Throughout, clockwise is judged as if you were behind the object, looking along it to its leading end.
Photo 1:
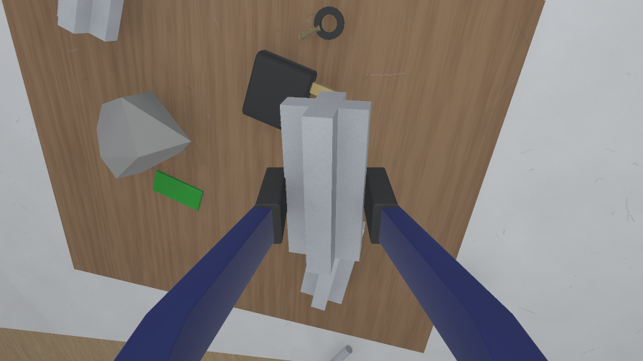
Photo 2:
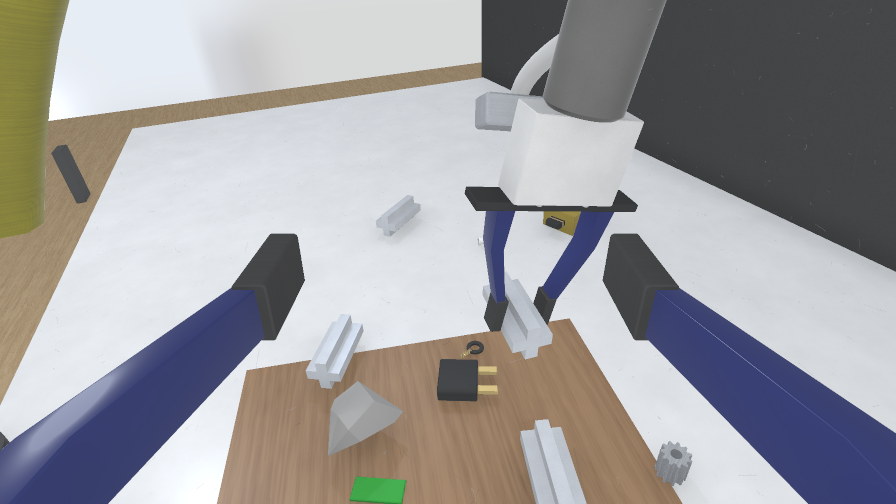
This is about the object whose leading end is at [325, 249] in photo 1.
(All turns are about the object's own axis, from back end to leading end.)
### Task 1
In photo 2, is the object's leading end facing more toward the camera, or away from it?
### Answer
toward
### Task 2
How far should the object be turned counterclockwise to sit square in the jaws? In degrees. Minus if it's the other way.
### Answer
11
